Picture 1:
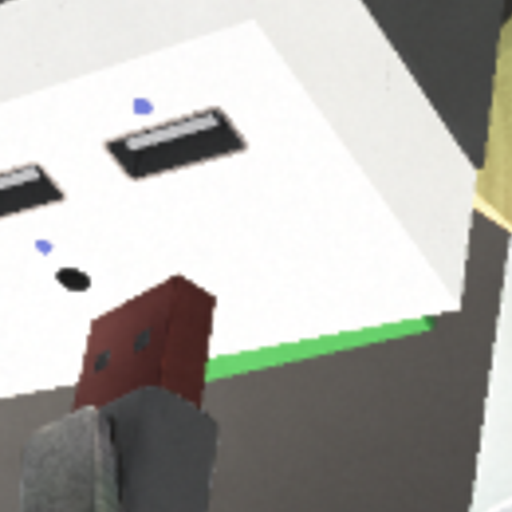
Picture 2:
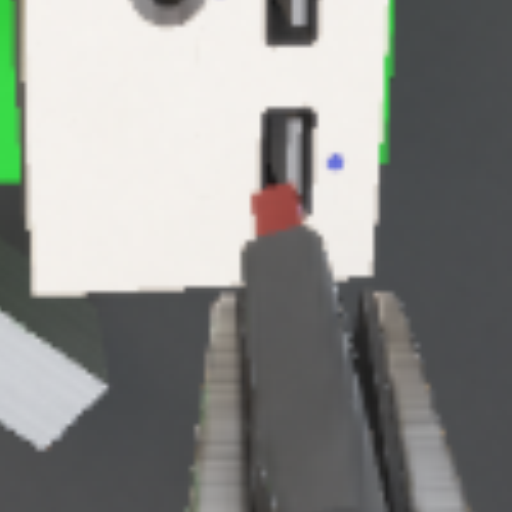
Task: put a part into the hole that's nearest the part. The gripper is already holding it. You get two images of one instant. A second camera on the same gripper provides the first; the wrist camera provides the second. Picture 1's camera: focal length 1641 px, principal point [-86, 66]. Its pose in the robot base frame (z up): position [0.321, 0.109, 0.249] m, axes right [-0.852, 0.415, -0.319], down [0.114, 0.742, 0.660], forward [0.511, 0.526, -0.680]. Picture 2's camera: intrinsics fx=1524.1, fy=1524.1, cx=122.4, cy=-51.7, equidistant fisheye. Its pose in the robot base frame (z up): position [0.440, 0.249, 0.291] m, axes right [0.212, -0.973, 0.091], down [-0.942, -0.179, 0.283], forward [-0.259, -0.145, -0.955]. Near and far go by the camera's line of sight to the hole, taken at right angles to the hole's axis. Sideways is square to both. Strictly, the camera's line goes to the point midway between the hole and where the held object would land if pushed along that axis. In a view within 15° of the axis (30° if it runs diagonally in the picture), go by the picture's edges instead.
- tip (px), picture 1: [152, 307]
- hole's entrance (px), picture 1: [173, 145]
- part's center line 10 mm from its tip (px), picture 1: [134, 407]
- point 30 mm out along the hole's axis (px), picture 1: [94, 406]
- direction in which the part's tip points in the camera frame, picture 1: [0.24, -0.73, 0.64]
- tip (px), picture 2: [286, 238]
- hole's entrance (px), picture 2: [286, 165]
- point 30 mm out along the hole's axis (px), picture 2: [348, 301]
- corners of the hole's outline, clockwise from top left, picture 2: [265, 112], [311, 110], [307, 215], [262, 218]
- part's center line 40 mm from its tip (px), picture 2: [326, 488]
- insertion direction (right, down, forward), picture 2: [-0.09, -0.28, 0.95]
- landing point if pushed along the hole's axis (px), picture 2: [257, 166]
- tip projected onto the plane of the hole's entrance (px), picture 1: [192, 169]

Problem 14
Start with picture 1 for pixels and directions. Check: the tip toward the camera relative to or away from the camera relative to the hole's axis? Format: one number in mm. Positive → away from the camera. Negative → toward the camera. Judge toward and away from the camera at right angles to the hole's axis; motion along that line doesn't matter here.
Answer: 2.3

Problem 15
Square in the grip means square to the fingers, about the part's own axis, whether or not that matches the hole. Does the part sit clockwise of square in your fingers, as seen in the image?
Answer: No

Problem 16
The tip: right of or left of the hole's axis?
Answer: right

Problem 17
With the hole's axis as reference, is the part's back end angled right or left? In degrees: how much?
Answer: right, 5.0°

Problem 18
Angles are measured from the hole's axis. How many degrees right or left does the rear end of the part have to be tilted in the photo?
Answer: 5.0° left.

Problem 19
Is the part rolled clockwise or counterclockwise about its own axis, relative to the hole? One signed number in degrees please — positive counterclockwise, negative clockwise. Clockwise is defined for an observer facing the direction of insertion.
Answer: 16.4

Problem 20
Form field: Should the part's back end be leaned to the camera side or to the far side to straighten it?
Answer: The back end should be leaned 4.0° to the camera side.

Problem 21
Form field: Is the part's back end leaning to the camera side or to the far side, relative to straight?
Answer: The back end leans 4.0° to the far side.
